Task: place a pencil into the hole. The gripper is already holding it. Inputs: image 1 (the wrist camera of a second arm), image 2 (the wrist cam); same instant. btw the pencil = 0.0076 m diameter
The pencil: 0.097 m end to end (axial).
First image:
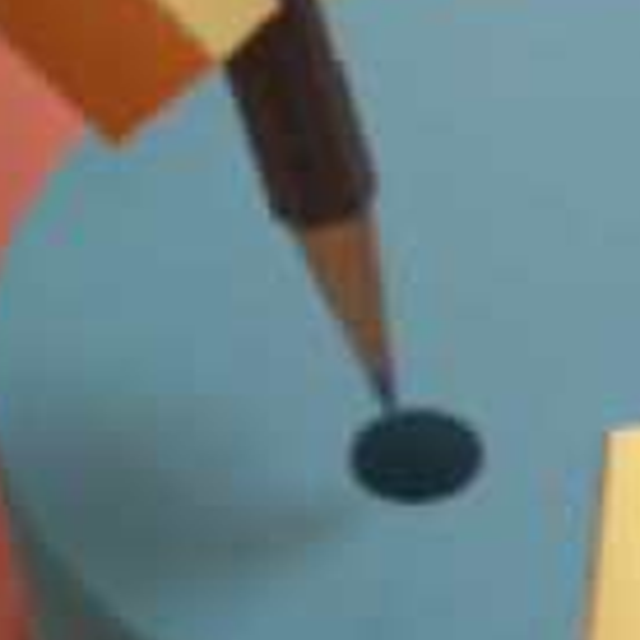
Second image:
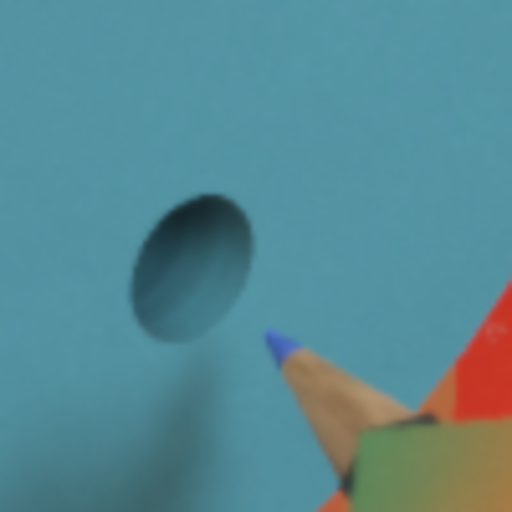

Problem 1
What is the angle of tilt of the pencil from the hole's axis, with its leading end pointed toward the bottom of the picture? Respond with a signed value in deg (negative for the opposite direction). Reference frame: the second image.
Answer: -10
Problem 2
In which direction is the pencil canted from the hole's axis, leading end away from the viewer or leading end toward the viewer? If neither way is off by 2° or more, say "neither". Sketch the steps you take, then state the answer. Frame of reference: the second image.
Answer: Leading end at (268, 334)
10 mm back along its center line: (340, 409)
If it were straight, that would be at (381, 395)
The difference has a component of 23.8 px toward the viewer
At about 10.46 px/mm, that's 23.8 / 10.46 = 2.3 mm
Its back end leans asin(2.3 / 10) = 13° that way, so its leading end points away from the viewer
Final answer: Away
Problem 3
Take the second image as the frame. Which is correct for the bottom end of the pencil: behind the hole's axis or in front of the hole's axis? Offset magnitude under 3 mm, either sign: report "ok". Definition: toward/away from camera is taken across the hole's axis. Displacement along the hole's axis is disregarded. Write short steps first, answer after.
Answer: The second image: leading end at (268, 334), hole at (193, 269)
The first image: leading end at (393, 417), hole at (416, 455)
Let g be the gap along the axis, d the offset away from the second image's camera, and s the offset downward in the second image
s ≈ 1.4 mm
In the second image it looks 6.0 mm out along the axis: 0.72 g + 0.69 d - 0.01 s = 6.0
In the first image it looks 2.8 mm out along the axis: 0.71 g - 0.71 d - 0.01 s = 2.8
Solving: g = 6.2 mm, d = 2.2 mm
Final answer: ok
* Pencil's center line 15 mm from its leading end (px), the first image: (336, 234)
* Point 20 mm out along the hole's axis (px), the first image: (397, 248)
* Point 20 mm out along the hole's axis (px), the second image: (418, 388)
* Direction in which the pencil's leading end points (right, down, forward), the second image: [-0.52, -0.56, 0.65]
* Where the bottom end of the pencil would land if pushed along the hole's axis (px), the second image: (204, 300)
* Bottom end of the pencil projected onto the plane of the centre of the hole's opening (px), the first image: (399, 479)
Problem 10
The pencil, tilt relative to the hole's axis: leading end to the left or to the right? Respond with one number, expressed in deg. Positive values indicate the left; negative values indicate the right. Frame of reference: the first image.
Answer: -10
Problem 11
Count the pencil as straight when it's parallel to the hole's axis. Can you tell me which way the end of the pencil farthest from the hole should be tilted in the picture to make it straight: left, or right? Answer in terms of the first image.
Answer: Right
